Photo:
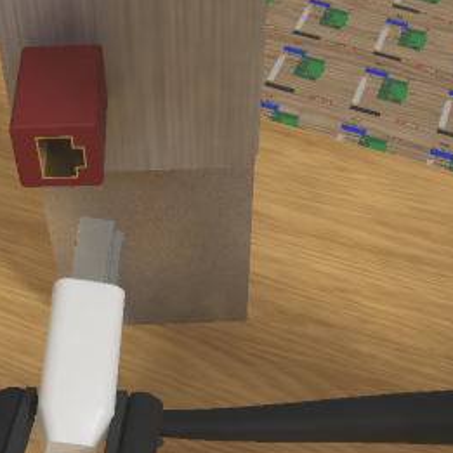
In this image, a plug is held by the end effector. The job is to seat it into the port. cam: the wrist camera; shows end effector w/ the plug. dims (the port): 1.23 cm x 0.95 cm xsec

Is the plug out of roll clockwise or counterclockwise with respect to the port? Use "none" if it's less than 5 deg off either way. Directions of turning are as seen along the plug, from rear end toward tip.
clockwise
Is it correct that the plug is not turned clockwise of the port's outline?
No
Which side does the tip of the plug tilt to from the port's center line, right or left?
right
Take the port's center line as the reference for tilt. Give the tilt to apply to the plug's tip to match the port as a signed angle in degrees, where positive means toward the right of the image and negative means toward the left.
-4°
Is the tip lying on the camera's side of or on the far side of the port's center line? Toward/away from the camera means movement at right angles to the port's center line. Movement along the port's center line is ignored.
camera's side
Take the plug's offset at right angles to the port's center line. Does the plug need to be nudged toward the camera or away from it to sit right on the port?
Away from it
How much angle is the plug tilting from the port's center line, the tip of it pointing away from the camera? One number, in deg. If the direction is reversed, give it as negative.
-7
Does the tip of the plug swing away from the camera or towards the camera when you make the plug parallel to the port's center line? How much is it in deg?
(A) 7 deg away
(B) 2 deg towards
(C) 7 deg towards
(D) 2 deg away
A
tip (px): x=94, y=233
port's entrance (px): x=57, y=157
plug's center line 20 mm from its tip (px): x=83, y=325
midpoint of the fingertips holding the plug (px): x=77, y=396
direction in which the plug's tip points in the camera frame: [0.00, -0.78, 0.62]
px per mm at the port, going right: 4.6
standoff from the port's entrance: 25.5 mm
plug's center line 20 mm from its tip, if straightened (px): x=91, y=320
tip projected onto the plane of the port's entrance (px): x=99, y=139
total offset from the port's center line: 11.1 mm
